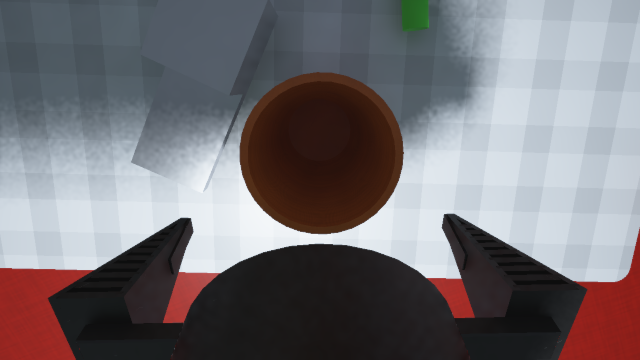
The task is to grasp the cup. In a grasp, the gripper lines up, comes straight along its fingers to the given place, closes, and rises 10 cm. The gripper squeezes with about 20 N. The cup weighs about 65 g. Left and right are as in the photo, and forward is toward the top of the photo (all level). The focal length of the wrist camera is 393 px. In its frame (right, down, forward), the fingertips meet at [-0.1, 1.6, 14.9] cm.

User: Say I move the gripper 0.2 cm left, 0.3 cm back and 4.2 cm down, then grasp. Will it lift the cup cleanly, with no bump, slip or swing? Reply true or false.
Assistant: false

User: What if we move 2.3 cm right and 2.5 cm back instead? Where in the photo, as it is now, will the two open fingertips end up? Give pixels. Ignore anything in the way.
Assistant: [254, 283] and [494, 279]

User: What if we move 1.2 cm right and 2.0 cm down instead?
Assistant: [235, 208] and [455, 204]

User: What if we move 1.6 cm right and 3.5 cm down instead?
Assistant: [250, 198] and [454, 195]

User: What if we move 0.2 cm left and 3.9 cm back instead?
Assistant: [194, 316] and [430, 312]
